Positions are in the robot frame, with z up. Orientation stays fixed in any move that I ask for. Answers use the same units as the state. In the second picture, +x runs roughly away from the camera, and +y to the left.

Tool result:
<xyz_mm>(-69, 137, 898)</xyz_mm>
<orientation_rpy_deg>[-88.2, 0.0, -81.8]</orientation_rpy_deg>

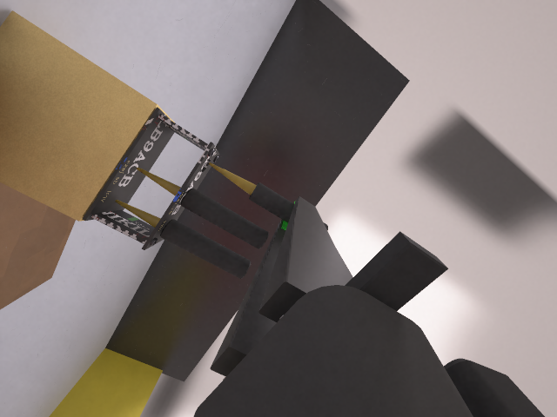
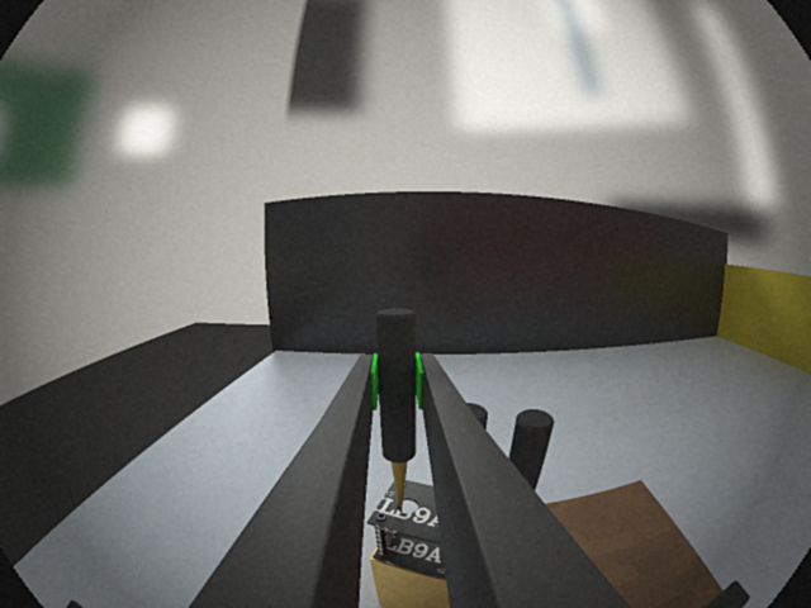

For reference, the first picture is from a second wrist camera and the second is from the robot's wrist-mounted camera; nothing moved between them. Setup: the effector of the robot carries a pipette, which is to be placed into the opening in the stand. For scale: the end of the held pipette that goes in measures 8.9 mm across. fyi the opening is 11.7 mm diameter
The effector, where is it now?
(-69, 137, 898)
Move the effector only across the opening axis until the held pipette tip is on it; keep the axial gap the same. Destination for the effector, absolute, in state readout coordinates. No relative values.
(-67, 134, 898)
